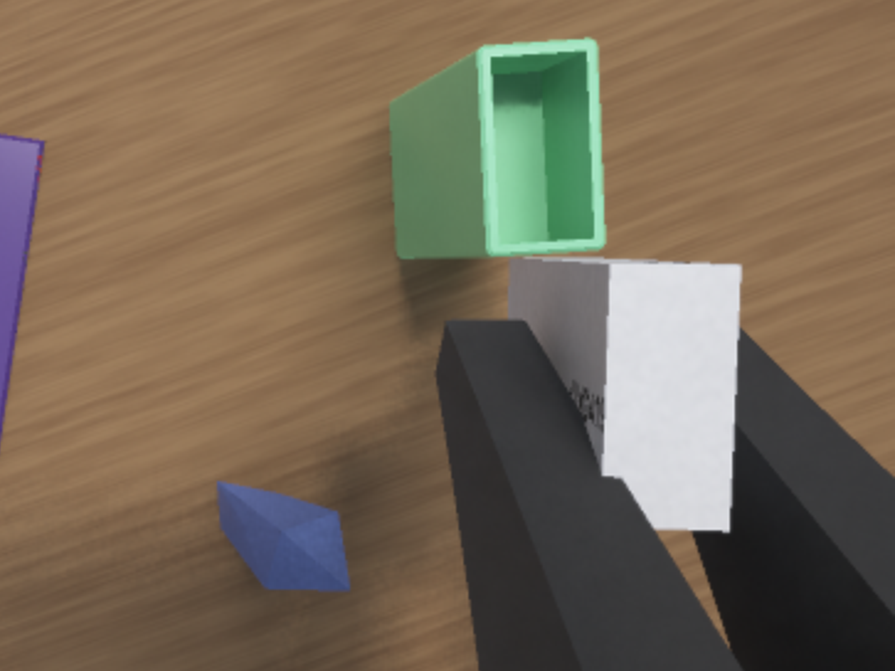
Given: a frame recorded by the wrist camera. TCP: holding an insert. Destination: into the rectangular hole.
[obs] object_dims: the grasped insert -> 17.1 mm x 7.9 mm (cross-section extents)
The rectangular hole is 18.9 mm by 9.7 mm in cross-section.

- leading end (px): (548, 344)
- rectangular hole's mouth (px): (542, 148)
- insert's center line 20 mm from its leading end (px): (588, 362)
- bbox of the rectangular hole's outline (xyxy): [490, 50, 594, 245]
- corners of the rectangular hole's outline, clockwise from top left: (490, 57), (586, 50), (594, 238), (499, 245)
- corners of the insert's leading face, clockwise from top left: (509, 257), (592, 257), (586, 431), (504, 429)
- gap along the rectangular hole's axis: 4 mm
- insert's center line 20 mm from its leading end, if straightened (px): (625, 359)
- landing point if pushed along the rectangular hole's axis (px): (534, 341)
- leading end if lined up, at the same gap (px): (556, 144)
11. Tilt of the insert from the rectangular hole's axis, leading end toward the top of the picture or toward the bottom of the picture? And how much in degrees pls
0°
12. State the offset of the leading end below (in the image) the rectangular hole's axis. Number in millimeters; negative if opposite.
20
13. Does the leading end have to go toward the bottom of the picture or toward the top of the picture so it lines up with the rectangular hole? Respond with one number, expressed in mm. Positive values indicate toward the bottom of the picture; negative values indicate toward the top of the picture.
-20
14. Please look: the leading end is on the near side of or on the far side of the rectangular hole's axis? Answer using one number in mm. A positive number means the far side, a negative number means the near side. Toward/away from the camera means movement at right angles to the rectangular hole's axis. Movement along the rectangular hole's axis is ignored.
-1
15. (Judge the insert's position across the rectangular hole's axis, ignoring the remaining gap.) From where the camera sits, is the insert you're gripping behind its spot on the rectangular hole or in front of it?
In front
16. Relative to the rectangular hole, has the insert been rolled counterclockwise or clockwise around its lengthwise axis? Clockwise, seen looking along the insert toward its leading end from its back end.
clockwise
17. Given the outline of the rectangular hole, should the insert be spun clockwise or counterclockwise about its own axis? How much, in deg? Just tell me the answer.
4° counterclockwise
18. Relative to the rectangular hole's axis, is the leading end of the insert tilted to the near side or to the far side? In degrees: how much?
9° to the far side
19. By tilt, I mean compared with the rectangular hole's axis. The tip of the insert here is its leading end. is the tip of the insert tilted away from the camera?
yes
